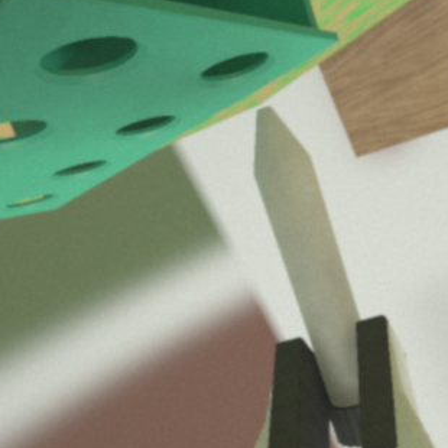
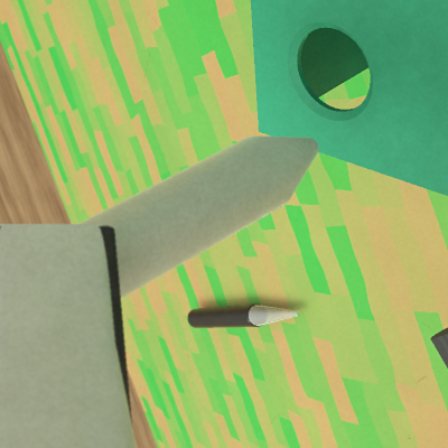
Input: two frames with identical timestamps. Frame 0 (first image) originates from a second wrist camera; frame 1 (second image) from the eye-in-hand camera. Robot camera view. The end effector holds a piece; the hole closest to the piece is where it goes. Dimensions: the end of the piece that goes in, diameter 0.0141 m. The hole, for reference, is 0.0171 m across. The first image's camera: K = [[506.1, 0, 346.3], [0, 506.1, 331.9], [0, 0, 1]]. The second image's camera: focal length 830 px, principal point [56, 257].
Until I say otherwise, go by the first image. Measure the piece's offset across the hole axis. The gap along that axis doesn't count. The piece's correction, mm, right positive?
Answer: -3.2 mm
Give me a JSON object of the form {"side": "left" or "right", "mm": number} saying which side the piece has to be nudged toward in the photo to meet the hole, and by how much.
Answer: {"side": "left", "mm": 3.2}
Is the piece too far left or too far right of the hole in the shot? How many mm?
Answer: Right, 3.2 mm
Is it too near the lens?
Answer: Yes
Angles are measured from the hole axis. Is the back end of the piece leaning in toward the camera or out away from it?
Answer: away
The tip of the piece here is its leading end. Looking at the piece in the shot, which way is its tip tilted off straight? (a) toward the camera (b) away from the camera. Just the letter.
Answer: a
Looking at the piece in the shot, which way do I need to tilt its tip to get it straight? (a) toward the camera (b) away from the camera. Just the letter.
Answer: b
